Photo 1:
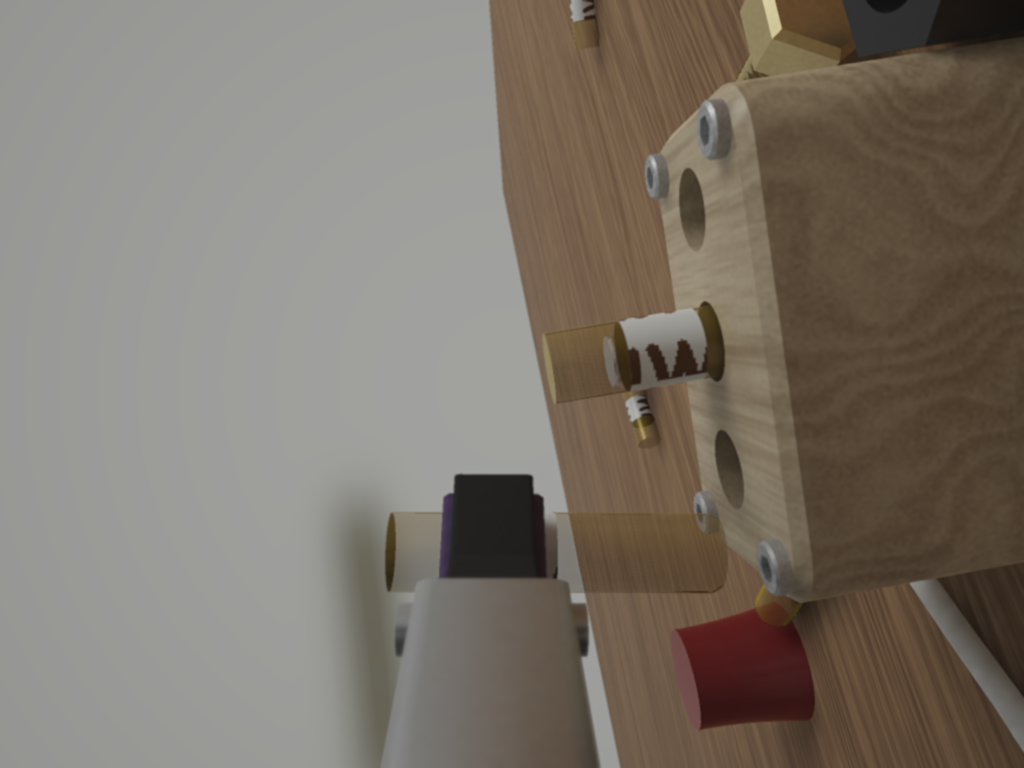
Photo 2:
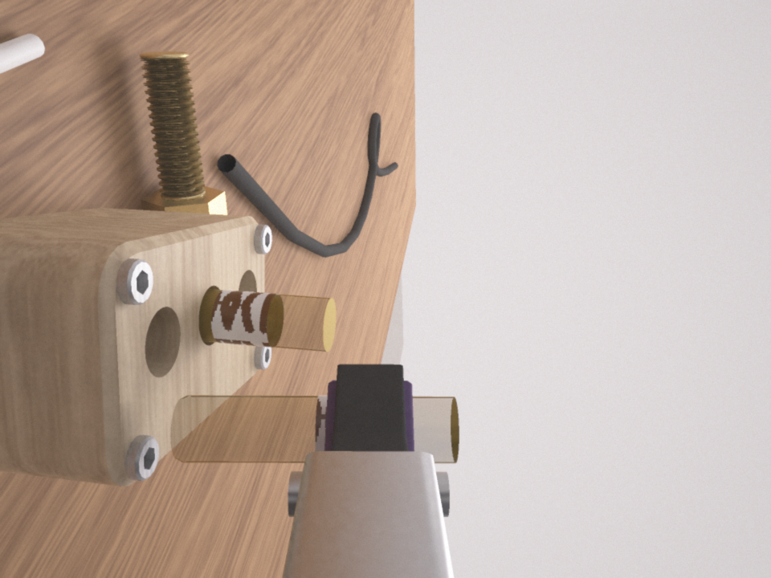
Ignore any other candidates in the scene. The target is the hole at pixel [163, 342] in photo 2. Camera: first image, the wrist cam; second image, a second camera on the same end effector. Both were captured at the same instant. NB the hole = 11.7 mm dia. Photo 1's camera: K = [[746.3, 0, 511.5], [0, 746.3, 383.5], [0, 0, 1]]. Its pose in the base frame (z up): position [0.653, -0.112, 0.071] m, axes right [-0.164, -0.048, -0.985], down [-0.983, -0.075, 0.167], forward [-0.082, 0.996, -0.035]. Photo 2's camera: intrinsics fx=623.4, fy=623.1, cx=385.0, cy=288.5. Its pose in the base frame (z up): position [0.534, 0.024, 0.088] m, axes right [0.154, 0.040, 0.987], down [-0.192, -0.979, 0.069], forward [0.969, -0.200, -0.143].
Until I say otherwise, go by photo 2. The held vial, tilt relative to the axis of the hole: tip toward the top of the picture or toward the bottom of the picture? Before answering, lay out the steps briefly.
Tip at [180, 428]
30 mm back along its center line: [373, 429]
If it were straight, that would be at [370, 449]
The difference has a component of 18.2 px toward the top of the picture
At about 6.75 px/mm, that's 18.2 / 6.75 = 2.7 mm
Its rear end leans asin(2.7 / 30) = 5° that way, so its tip points toward the bottom of the picture
Answer: down
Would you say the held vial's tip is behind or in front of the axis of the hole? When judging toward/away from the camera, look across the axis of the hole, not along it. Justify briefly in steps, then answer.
Photo 2: tip at [180, 428], hole at [163, 342]
Photo 1: tip at [717, 552], hole at [728, 469]
Let g be the gap along the axis, d the offset away from photo 2's camera, and s the offset downward in photo 2
s ≈ 13.3 mm
In photo 2 it looks 4.0 mm out along the axis: 0.89 g + 0.46 d - 0.03 s = 4.0
In photo 1 it looks 10.4 mm across the axis (down is positive): -0.81 d + 0.59 s = 10.4
Solving: g = 6.6 mm, d = -3.2 mm
Answer: in front
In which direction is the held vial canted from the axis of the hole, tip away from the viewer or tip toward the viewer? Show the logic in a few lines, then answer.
If it were straight, the held vial would be seen about 65° from end-on
It's seen about 74° from end-on
Its rear end leans 74 - 65 = 9° away from the viewer, so its tip points toward the viewer
Answer: toward
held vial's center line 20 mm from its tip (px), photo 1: [565, 552]
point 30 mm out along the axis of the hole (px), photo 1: [525, 504]
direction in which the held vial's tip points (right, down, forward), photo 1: [1.00, 0.01, 0.02]
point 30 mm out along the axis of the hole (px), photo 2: [340, 357]
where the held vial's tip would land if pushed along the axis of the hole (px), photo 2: [140, 424]
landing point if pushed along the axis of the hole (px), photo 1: [765, 544]
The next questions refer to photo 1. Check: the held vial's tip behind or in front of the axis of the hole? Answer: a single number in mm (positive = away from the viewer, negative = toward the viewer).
-8.3
